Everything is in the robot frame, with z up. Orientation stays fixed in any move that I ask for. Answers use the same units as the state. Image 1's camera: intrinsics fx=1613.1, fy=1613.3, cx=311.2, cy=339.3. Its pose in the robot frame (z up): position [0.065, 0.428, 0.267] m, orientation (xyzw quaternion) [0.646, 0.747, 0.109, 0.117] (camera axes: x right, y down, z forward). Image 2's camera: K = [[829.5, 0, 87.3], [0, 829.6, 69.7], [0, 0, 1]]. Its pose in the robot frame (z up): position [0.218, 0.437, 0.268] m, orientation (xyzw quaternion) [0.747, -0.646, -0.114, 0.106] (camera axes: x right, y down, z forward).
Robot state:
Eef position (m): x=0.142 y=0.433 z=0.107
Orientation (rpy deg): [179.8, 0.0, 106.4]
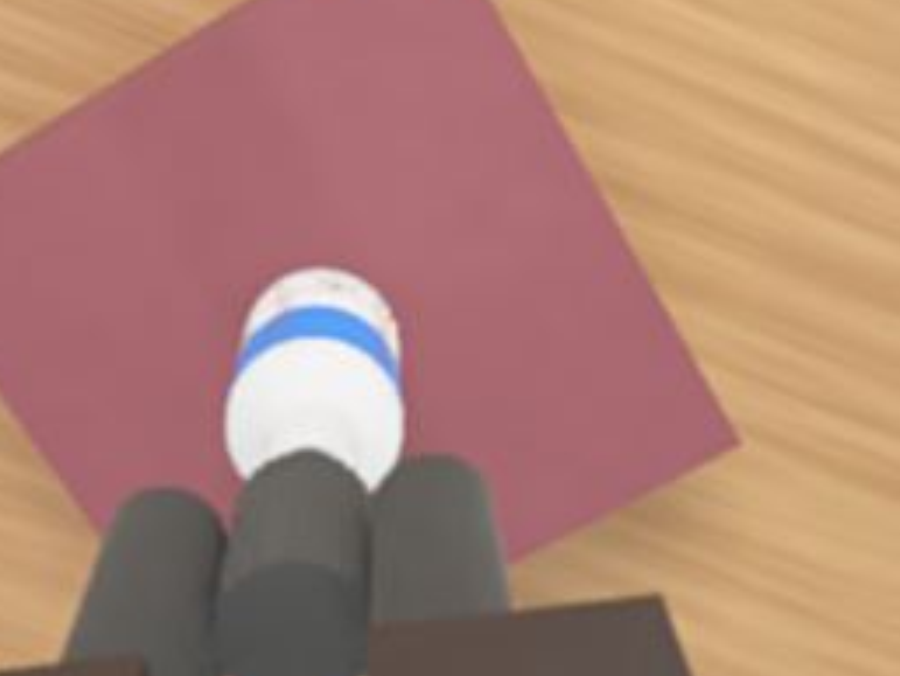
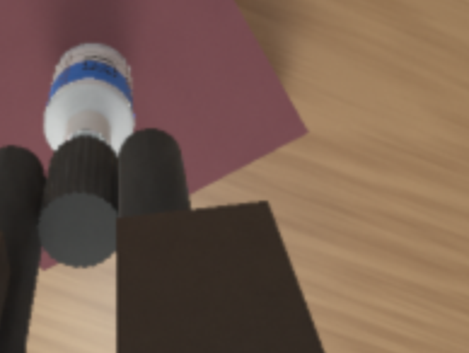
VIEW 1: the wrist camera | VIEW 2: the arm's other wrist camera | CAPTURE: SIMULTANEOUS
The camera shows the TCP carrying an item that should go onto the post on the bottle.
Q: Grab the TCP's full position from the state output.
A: x=0.142 y=0.433 z=0.107

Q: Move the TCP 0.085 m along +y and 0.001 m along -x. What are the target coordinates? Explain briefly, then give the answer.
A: Now at x=0.142 y=0.433 z=0.107
Move by x=-0.001 y=0.085 z=0.000
x: 0.142 - 0.001 = 0.141
y: 0.433 + 0.085 = 0.518
z: 0.107 + 0.000 = 0.107
So: x=0.141 y=0.518 z=0.107

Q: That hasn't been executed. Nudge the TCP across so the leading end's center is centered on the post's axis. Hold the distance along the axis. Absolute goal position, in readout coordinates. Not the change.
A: x=0.142 y=0.433 z=0.107

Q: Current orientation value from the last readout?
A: [179.8, 0.0, 106.4]
